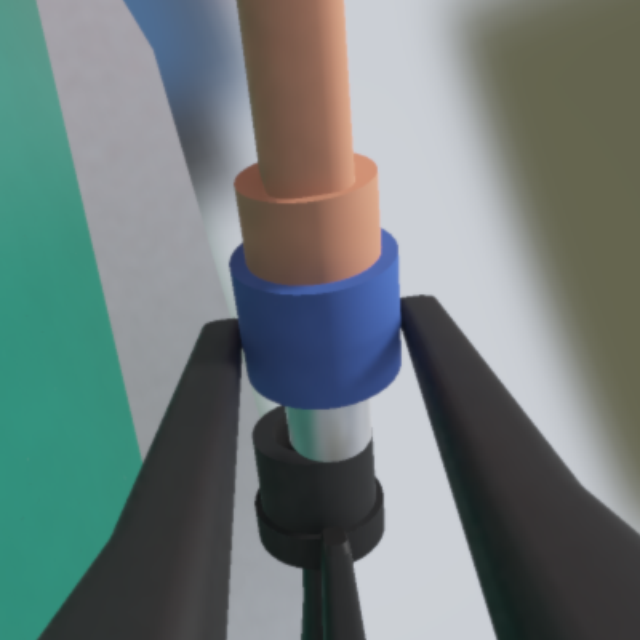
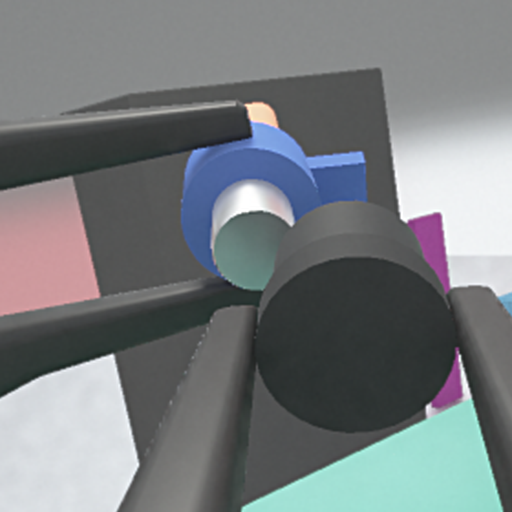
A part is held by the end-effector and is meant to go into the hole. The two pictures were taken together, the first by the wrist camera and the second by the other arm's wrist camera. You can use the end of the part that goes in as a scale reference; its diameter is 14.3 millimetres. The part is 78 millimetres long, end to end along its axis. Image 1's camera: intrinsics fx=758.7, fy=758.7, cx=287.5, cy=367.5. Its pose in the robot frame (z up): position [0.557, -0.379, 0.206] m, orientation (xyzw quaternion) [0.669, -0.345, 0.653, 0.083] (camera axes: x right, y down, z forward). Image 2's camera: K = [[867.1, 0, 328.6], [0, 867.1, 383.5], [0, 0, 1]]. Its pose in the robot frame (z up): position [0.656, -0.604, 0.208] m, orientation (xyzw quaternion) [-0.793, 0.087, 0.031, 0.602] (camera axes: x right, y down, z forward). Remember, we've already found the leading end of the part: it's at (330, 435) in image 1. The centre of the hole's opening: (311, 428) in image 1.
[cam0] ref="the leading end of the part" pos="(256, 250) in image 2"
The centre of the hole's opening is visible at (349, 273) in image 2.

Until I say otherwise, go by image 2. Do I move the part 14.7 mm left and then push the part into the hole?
Not yet. That move goes the wrong way. Swing the part's tail end 6° right, pivoting on its leading end. Shift the part 14.7 mm right. Then push it straight in.
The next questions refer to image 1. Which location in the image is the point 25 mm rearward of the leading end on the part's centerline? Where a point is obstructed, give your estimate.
(318, 310)
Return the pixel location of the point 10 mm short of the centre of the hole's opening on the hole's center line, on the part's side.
(307, 384)
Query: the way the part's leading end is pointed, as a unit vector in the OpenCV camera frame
[0.11, 0.82, 0.56]
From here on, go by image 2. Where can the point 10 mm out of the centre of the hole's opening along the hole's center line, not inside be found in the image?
(347, 247)
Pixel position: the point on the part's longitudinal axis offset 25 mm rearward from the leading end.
(250, 201)
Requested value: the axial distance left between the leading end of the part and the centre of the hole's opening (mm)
7.5
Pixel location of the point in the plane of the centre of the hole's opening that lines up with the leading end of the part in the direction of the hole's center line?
(253, 270)
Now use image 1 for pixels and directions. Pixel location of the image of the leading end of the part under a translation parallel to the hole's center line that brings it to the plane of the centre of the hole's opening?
(334, 471)
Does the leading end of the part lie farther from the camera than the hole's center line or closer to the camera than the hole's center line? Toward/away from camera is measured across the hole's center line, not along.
Closer
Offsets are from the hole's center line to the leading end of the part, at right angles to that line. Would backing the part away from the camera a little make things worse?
No
